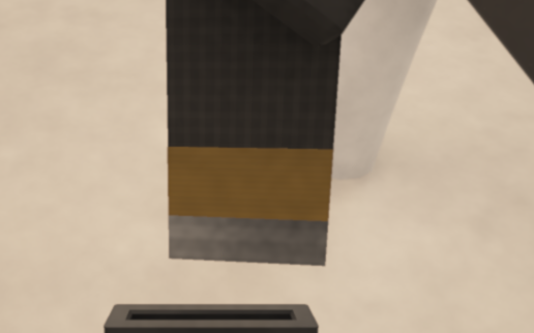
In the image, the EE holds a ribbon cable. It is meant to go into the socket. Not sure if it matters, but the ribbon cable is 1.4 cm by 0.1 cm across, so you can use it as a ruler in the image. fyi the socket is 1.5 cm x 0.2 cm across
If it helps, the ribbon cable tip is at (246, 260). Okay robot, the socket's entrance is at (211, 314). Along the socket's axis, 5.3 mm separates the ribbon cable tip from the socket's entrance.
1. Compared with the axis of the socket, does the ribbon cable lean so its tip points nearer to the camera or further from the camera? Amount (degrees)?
Further, 0.4 degrees
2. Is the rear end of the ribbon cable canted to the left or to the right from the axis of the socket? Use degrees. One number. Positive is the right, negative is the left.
0.4
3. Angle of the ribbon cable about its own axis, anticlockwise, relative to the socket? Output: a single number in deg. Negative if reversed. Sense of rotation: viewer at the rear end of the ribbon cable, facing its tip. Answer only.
-8.7
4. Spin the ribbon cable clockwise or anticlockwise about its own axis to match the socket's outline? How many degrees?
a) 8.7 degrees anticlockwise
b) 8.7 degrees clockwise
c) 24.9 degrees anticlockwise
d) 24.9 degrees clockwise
a
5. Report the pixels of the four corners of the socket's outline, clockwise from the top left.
(132, 311), (290, 311), (293, 318), (128, 318)
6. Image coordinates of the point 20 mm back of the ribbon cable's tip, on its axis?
(252, 19)
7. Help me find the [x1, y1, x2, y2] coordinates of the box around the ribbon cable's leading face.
[168, 255, 325, 266]
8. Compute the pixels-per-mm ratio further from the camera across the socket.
3.9
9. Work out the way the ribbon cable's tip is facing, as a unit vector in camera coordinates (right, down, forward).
[-0.01, 0.96, 0.28]
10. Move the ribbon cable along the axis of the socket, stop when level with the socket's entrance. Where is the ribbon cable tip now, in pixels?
(244, 315)
